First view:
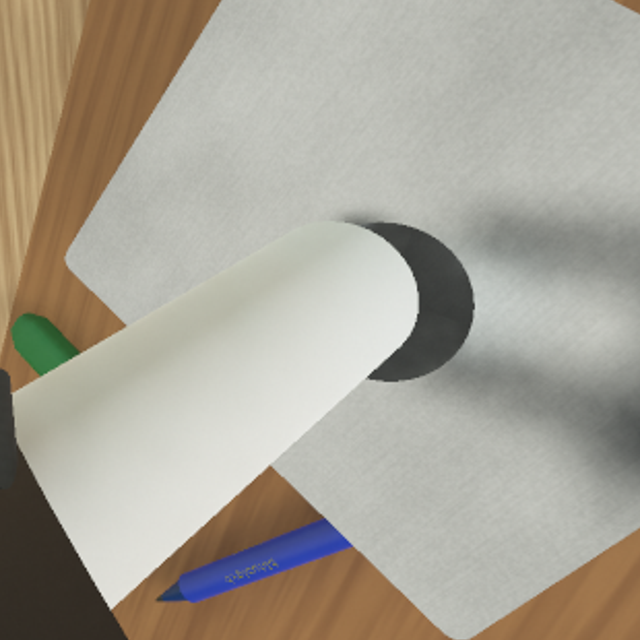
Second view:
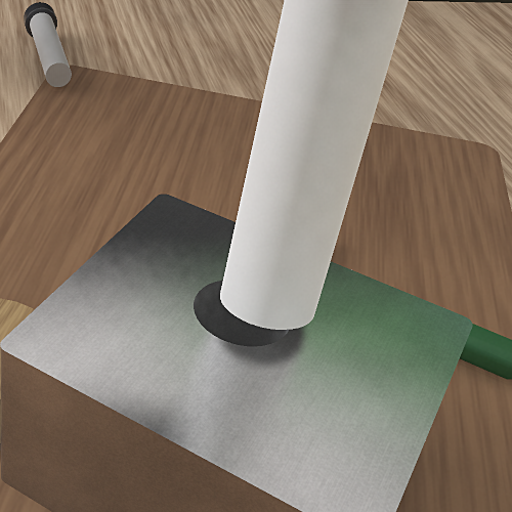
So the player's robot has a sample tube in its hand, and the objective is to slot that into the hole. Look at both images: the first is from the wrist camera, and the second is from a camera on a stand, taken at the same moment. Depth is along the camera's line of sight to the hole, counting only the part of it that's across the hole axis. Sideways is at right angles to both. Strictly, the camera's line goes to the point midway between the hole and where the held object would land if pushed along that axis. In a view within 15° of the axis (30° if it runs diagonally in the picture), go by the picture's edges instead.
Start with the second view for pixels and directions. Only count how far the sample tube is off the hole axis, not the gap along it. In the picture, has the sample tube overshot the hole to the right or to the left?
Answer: It has overshot to the right.

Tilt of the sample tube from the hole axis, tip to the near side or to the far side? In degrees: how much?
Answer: near side, 10°

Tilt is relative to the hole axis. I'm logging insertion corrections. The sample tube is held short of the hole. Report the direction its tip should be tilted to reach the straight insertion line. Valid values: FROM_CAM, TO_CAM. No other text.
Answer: FROM_CAM
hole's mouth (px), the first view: [380, 302]
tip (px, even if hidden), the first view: [337, 292]
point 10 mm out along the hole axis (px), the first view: [360, 311]
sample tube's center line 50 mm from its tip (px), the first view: [193, 396]
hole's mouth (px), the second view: [242, 311]
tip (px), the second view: [266, 305]
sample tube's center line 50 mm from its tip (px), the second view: [306, 148]
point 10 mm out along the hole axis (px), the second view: [248, 287]
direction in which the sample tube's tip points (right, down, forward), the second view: [-0.09, 0.84, 0.53]
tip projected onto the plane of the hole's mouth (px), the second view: [263, 316]
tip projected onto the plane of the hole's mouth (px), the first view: [345, 289]
